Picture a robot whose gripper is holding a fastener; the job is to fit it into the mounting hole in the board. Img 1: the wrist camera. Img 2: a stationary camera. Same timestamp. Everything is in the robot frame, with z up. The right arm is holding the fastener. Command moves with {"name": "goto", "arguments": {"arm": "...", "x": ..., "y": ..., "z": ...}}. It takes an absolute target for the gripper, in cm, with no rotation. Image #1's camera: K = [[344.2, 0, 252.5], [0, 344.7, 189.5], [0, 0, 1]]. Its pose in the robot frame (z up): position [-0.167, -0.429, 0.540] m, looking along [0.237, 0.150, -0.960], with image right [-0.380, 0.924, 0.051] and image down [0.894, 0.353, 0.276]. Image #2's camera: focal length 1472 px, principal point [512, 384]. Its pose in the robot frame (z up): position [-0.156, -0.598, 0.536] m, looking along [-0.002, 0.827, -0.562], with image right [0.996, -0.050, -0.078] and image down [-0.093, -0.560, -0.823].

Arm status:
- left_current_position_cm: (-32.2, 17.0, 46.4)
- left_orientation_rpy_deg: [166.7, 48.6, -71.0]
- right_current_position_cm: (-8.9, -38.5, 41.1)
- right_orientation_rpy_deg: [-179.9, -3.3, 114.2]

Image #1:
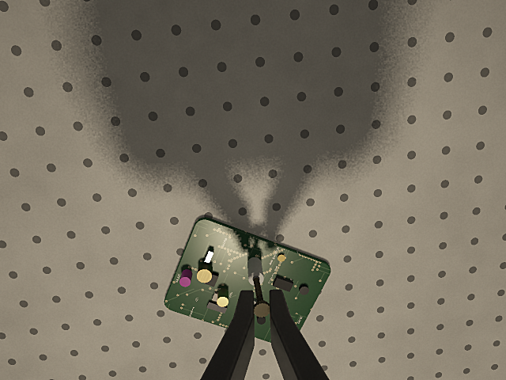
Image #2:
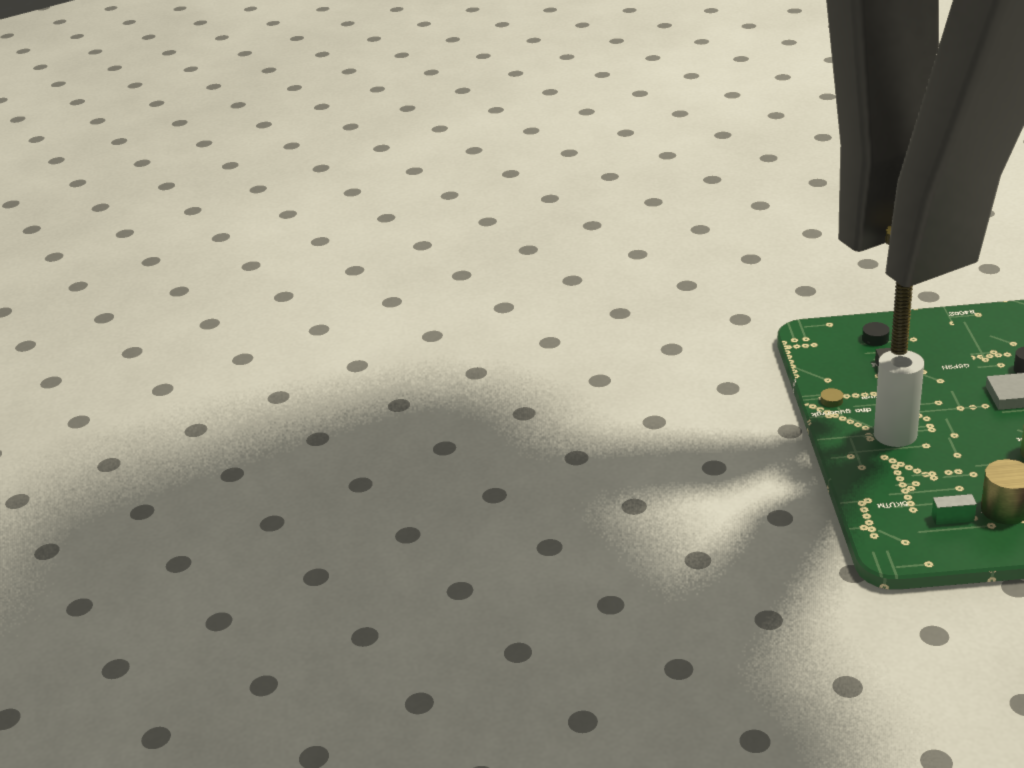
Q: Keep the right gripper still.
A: {"name": "goto", "arguments": {"arm": "right", "x": -8.9, "y": -38.5, "z": 41.1}}
